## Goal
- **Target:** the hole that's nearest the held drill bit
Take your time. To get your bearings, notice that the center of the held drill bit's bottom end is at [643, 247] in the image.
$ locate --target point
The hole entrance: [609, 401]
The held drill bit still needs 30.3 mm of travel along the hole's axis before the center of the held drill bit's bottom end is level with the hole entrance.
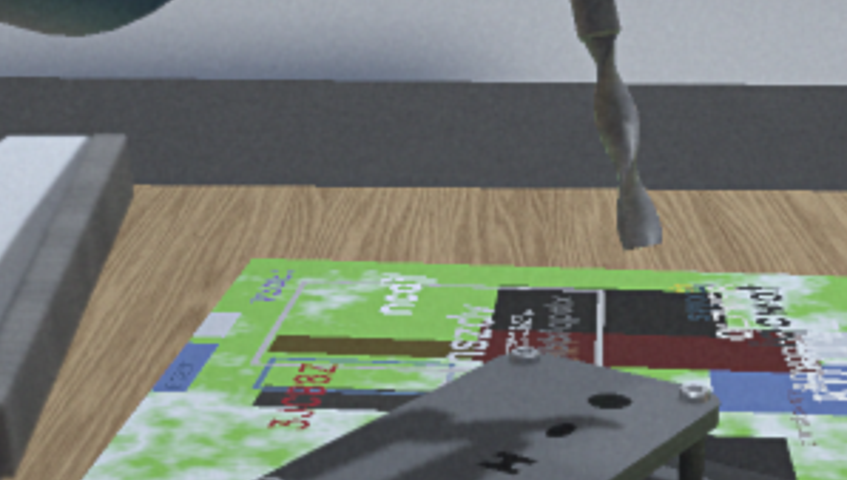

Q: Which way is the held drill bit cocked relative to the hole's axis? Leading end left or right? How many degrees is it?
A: Right, 13 deg

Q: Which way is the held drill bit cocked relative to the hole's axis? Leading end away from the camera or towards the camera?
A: Towards

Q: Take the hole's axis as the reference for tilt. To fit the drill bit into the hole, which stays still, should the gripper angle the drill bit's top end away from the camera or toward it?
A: Angle the top end 16 degrees toward the camera.

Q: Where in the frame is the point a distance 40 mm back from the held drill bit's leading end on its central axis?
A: [600, 37]

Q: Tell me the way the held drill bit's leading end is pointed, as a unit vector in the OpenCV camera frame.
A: [0.20, 0.98, -0.05]

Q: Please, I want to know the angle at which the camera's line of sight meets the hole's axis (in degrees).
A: 69 deg

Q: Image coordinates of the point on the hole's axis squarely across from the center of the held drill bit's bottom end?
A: [614, 247]

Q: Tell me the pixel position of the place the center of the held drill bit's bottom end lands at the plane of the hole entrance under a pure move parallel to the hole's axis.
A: [637, 400]

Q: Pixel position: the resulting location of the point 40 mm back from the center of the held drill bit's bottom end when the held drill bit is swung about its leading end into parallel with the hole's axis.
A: [650, 33]
